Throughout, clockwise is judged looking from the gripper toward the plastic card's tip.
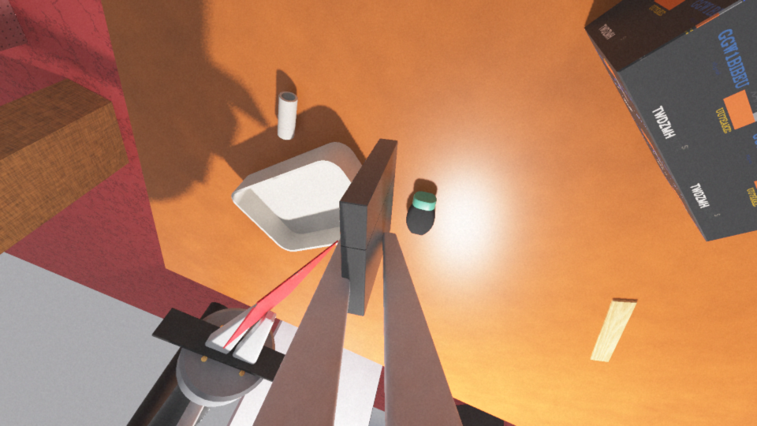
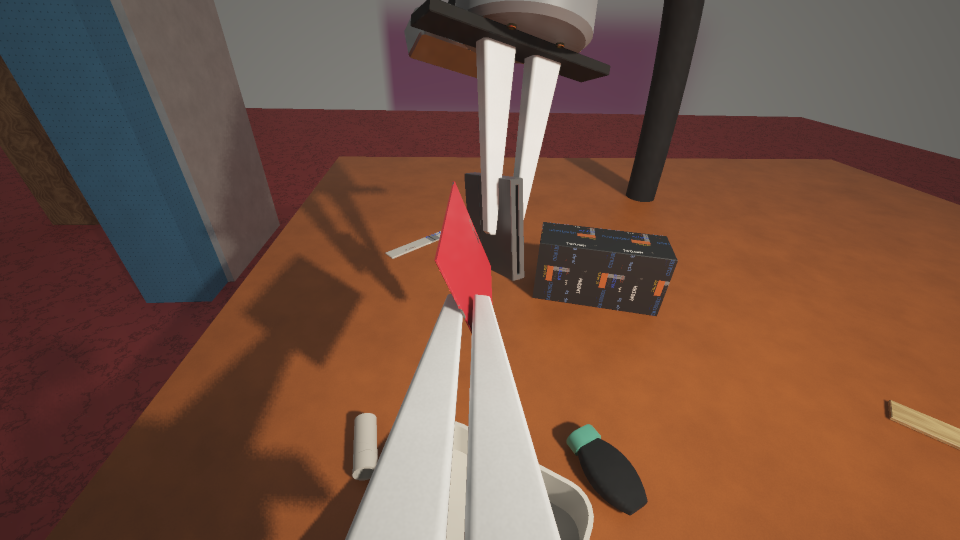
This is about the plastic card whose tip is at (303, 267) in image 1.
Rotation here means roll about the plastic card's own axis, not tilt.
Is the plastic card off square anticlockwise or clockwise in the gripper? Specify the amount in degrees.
Anticlockwise, 25°
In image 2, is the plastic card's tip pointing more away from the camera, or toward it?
Away
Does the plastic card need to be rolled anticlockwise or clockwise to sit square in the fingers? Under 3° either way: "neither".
Clockwise
